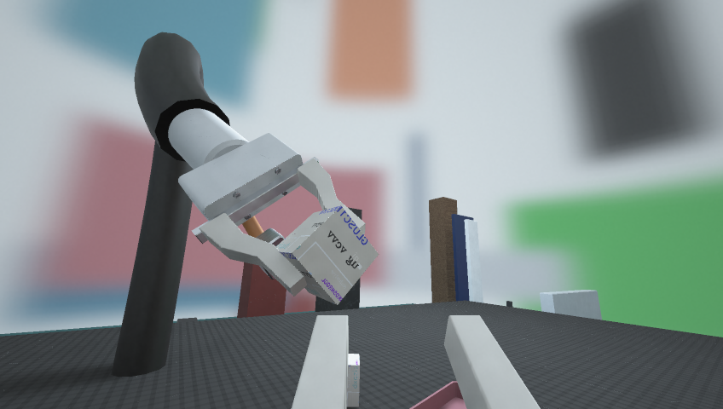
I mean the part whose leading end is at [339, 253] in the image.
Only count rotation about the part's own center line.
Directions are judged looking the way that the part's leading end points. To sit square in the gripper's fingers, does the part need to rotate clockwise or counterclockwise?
counterclockwise
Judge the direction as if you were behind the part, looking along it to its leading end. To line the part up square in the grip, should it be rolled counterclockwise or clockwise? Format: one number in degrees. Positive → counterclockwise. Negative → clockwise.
5
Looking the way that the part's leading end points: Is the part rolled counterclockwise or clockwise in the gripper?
clockwise
